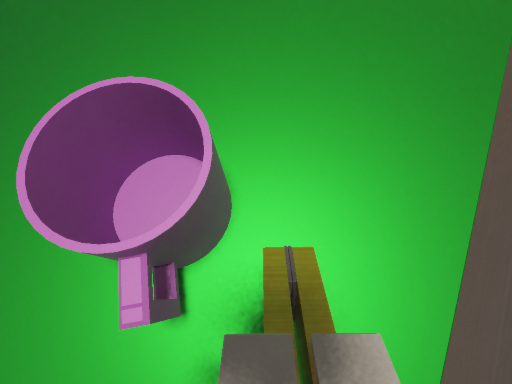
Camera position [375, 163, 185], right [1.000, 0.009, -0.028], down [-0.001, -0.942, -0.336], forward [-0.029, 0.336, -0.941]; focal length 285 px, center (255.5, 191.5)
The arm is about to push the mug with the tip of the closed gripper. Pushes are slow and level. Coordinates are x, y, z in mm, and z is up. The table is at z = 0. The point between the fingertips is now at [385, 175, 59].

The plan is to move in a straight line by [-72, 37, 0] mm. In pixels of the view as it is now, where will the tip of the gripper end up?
[134, 183]

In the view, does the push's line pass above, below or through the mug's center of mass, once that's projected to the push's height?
Through it

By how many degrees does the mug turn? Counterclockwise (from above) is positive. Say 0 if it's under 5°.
0
